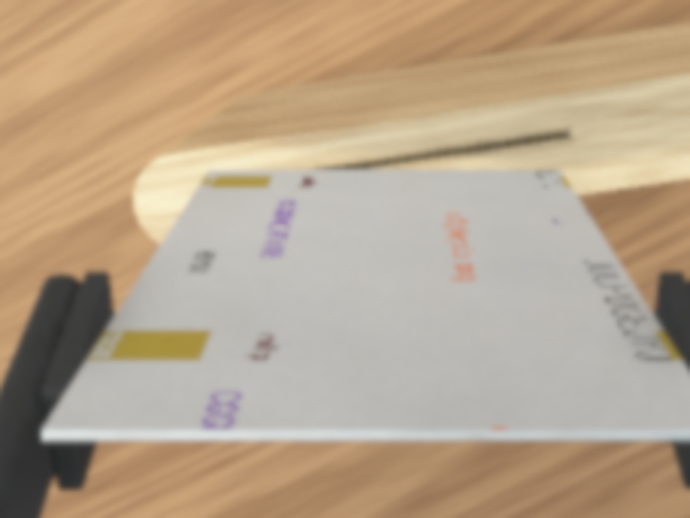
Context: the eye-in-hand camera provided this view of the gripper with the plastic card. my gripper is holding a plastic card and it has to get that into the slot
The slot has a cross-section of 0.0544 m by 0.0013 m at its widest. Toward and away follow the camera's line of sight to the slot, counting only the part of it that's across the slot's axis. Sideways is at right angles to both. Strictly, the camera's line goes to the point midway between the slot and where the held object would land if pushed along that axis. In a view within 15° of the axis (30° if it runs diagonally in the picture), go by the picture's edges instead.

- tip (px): [384, 171]
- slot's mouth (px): [398, 161]
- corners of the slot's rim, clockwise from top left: [240, 181], [561, 132], [562, 140], [242, 188]
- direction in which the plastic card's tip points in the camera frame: [0.00, -0.09, 1.00]
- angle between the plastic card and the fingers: 19.9°
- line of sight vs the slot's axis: 16.7°
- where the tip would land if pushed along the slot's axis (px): [390, 160]
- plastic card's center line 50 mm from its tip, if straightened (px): [321, 293]

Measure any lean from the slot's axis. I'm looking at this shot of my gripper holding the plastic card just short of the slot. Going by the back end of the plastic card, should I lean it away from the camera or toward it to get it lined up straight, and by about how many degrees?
Away from the camera, 5.1°

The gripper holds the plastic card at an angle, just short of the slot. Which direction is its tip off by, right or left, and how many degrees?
Left, 6.4 degrees

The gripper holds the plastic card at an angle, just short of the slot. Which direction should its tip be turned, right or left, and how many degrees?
Right, 6.4 degrees

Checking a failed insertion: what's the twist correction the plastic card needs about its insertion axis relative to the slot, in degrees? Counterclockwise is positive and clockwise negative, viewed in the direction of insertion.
10.6°

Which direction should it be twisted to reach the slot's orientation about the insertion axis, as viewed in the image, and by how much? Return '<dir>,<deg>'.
counterclockwise,10.6
